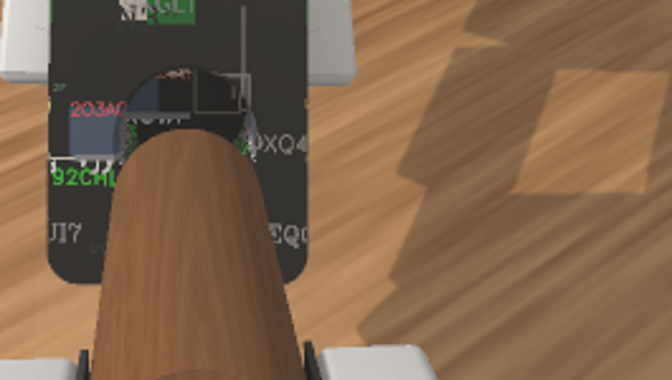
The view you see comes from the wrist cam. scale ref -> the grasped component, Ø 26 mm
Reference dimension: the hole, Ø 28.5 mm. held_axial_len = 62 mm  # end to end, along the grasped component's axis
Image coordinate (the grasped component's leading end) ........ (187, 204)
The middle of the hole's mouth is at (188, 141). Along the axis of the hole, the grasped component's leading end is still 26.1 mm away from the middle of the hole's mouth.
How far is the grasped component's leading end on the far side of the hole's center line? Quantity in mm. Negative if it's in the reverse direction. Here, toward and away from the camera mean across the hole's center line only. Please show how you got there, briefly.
Tip at (187, 204), hole at (188, 141)
Gap along the axis ≈ 26.1 mm
Pushed straight in, it lands at (184, 144)
Its miss has a component of 2.4 px to the far side
Scale that way ≈ 5.01 px/mm
Offset = 2.4 / 5.01 = 0.5 mm
Answer: +0.5
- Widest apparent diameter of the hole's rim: 142 px
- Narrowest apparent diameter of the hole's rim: 138 px
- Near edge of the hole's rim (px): (184, 71)
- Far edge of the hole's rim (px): (192, 213)
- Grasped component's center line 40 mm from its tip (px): (195, 357)
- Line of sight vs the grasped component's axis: 25°
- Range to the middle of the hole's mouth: 19.0 cm
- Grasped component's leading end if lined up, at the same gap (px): (192, 201)
